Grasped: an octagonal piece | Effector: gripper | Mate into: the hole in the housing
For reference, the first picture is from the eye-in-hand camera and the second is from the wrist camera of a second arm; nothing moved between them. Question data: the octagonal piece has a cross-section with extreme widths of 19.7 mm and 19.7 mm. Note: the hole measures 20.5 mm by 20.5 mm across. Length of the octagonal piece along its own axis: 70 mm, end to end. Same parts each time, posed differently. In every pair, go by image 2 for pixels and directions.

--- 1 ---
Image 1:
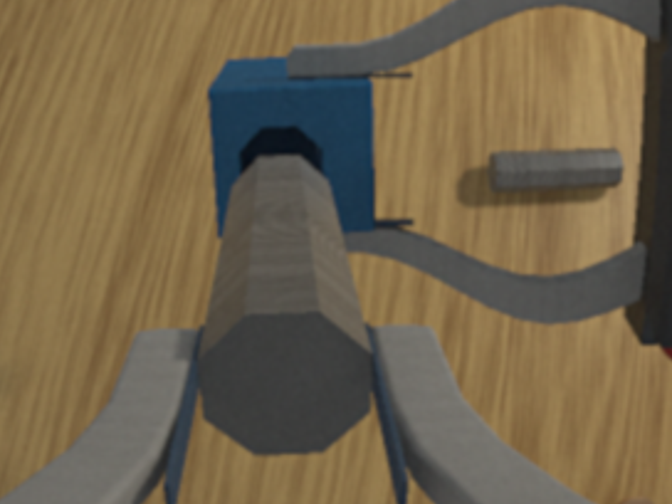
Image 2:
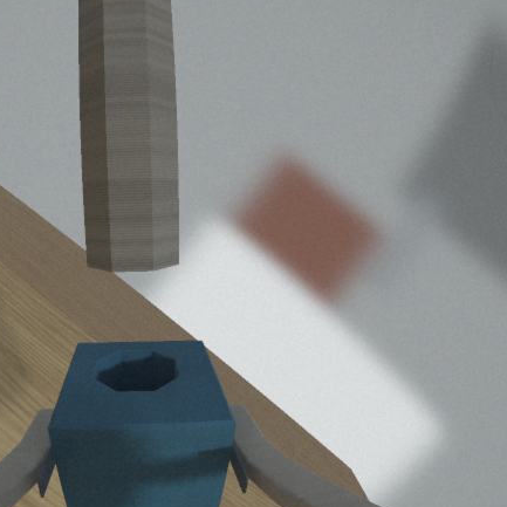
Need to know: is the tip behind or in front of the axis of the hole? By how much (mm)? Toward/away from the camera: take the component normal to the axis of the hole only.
0.0 mm
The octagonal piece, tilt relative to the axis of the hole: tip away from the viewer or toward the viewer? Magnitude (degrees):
0.2° away
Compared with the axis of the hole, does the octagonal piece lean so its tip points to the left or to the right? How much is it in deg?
0.2° right
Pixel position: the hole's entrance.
(136, 368)
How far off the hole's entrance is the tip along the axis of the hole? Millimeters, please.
27.2 mm

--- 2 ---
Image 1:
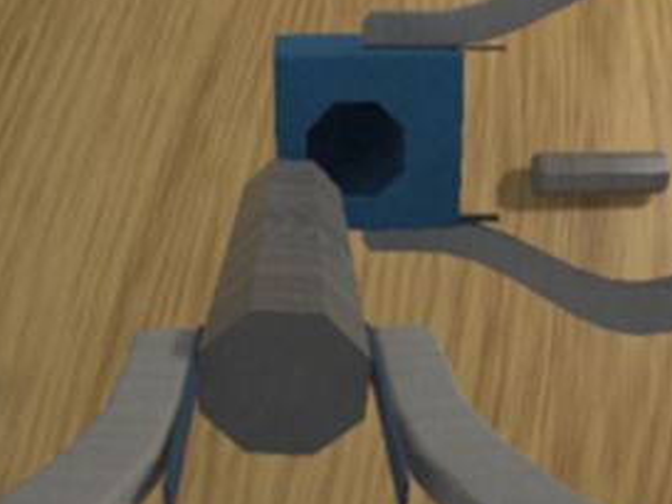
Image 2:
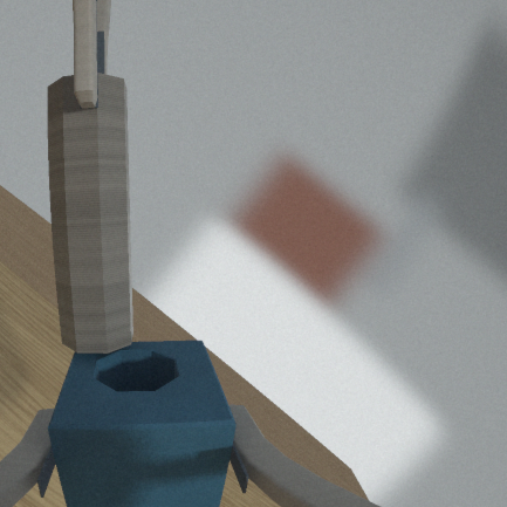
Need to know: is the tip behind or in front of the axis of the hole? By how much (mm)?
14.5 mm behind
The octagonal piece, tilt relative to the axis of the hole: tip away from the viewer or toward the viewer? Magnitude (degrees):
1.5° toward
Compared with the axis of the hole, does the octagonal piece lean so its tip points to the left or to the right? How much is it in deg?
0.2° left
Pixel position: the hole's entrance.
(136, 368)
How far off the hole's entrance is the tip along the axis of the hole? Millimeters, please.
2.3 mm

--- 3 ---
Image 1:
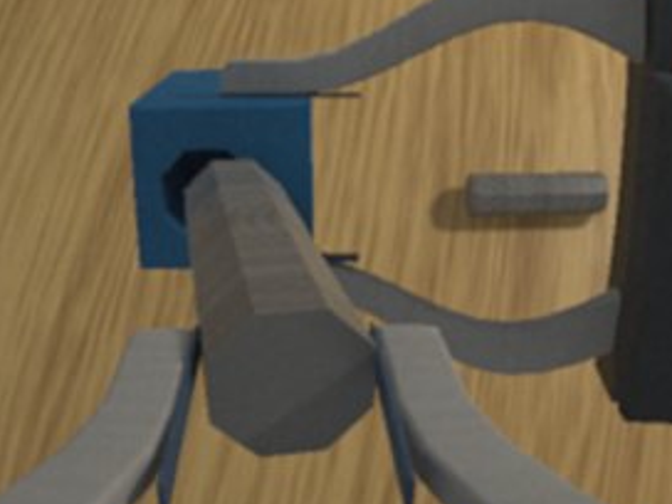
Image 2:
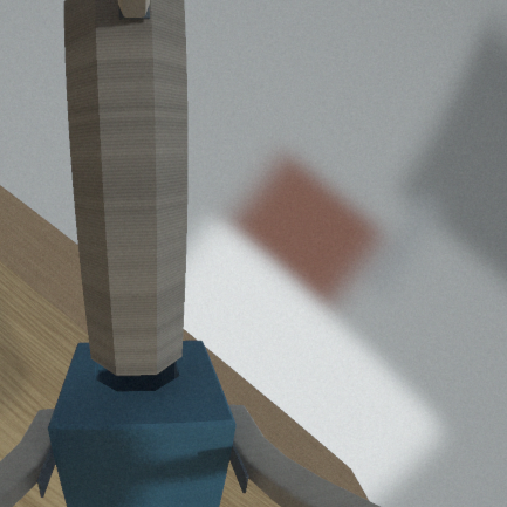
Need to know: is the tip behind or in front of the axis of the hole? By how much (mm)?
6.2 mm in front
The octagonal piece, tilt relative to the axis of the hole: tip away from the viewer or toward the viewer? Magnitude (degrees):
9.0° away
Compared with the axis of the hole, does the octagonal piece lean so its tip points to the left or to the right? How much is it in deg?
0.4° right
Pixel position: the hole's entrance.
(136, 368)
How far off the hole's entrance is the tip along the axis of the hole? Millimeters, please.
9.0 mm

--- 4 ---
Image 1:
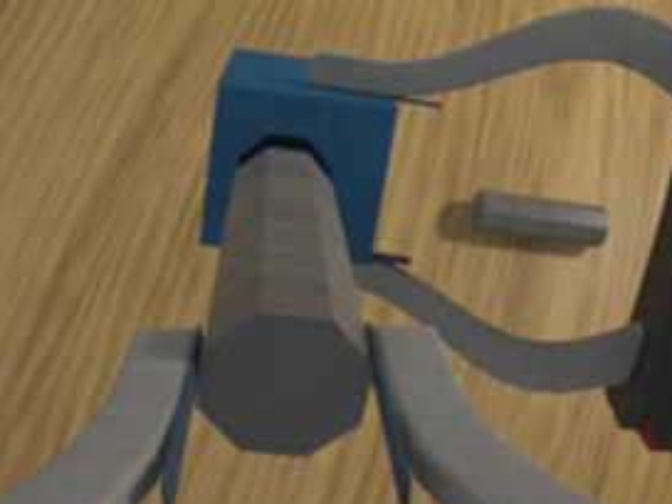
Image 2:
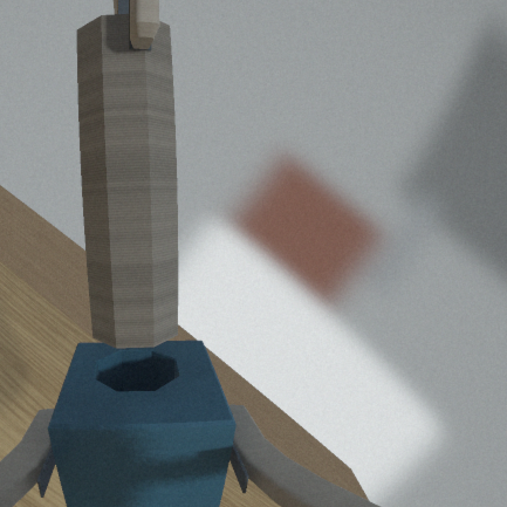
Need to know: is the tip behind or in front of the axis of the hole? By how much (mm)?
0.3 mm behind
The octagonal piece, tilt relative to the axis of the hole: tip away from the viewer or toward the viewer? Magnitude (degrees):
0.1° toward
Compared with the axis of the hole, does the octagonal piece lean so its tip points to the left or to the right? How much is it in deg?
0.6° right
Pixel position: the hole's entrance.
(136, 368)
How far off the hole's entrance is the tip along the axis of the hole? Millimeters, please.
10.5 mm

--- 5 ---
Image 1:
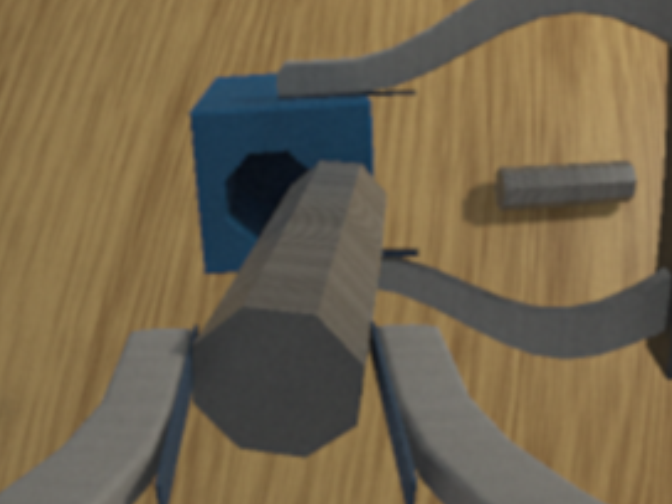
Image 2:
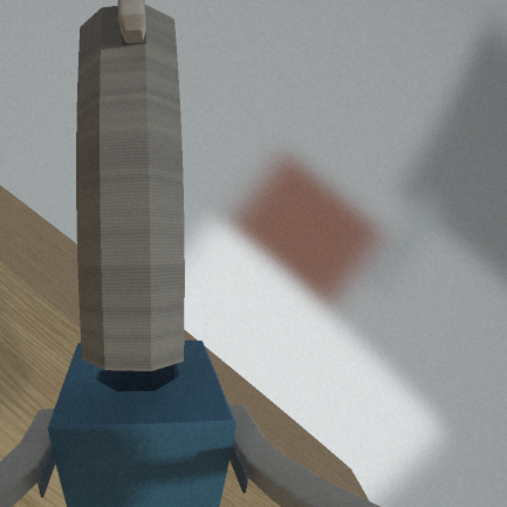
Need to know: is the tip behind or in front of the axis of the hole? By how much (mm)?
13.8 mm in front
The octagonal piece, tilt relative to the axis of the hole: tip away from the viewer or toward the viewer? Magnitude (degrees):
10.2° toward
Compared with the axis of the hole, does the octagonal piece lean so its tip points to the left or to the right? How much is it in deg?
0.6° left
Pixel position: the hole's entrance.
(136, 368)
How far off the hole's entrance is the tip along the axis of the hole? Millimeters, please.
11.2 mm
